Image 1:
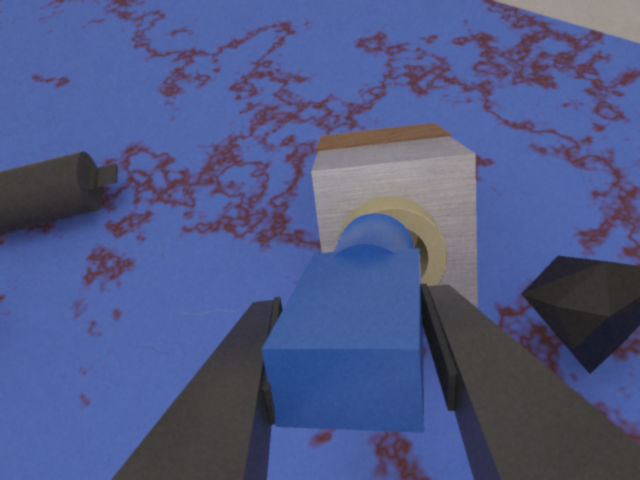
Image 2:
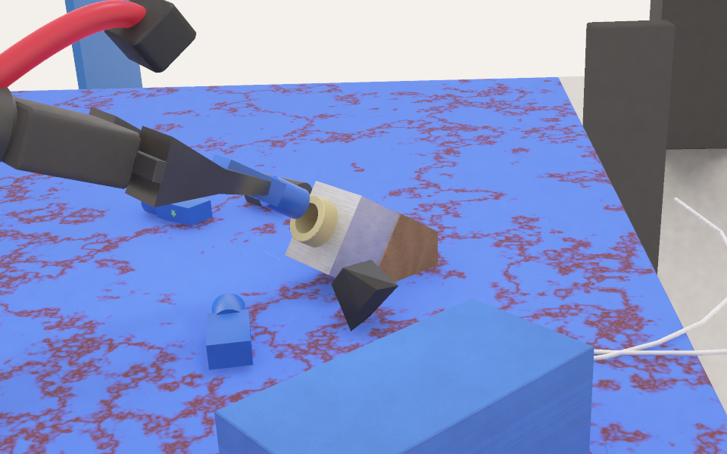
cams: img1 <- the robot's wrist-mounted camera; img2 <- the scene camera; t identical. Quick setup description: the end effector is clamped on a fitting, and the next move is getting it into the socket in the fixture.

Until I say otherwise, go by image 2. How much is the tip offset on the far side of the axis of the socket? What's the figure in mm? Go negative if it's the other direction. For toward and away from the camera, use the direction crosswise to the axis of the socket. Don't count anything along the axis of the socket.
+5

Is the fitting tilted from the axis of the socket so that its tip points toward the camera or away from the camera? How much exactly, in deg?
toward, 8°
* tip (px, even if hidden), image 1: (376, 247)
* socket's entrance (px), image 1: (392, 260)
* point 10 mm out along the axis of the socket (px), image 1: (395, 274)
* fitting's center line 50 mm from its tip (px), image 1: (352, 348)
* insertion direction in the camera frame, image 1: [0.05, -0.33, 0.94]
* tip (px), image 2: (300, 204)
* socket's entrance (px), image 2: (306, 218)
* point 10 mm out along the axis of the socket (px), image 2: (295, 213)
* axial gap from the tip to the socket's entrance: 5 mm
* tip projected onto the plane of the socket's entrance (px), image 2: (306, 207)
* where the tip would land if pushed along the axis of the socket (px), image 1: (374, 241)
